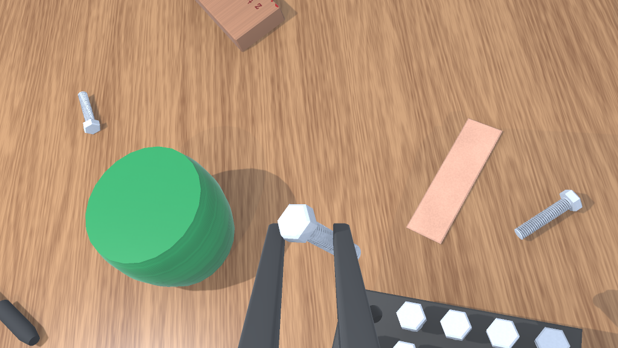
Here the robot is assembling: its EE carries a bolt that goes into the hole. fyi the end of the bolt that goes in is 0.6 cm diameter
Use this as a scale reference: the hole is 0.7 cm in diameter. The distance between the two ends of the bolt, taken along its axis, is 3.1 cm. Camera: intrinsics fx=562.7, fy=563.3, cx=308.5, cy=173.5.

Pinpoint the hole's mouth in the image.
(373, 314)
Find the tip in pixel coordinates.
(352, 253)
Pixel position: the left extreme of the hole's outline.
(364, 314)
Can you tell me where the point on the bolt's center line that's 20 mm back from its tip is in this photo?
(315, 233)
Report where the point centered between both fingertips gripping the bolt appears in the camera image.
(309, 231)
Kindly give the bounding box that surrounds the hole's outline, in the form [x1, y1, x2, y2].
[364, 305, 382, 323]
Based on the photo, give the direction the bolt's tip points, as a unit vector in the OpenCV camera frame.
[0.56, 0.38, 0.74]
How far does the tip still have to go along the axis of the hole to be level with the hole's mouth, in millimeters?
Can't tell exactly when looking along the axis: roughly 44 to 68 mm. A look from the side would help.
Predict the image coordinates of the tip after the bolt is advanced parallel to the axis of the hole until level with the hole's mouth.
(380, 300)
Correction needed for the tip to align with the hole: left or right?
Left
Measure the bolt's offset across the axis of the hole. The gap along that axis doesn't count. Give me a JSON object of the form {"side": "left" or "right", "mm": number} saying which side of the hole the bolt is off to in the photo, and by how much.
{"side": "right", "mm": 3}
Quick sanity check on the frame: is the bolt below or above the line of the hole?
Above
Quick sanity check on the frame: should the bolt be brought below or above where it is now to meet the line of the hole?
Below
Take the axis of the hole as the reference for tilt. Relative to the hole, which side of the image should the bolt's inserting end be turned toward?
Left
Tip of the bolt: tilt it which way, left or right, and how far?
19° to the left
